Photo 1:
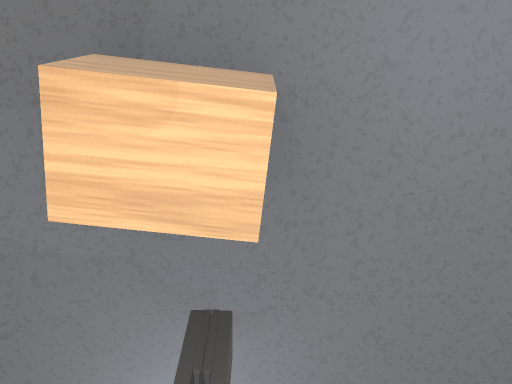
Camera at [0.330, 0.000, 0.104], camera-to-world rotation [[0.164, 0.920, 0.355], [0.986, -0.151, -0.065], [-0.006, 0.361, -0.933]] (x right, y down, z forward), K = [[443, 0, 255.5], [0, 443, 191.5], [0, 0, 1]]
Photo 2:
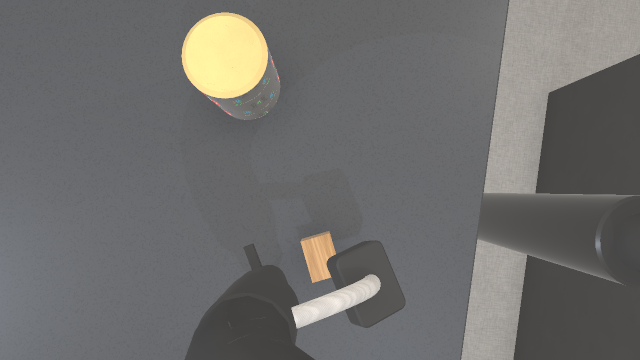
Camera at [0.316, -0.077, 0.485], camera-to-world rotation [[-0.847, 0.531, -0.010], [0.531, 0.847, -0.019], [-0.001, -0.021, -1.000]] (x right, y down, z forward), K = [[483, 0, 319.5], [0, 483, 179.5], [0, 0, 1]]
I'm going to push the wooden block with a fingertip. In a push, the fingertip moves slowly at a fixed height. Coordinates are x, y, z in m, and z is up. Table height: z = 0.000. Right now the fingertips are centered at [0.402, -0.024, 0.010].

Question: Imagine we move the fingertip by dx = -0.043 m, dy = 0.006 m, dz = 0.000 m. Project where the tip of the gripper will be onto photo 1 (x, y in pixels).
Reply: [201, 174]

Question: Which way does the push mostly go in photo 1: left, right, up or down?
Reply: up

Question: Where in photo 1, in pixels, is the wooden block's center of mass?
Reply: [169, 141]

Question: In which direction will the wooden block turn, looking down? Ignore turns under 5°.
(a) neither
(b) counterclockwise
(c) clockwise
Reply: b
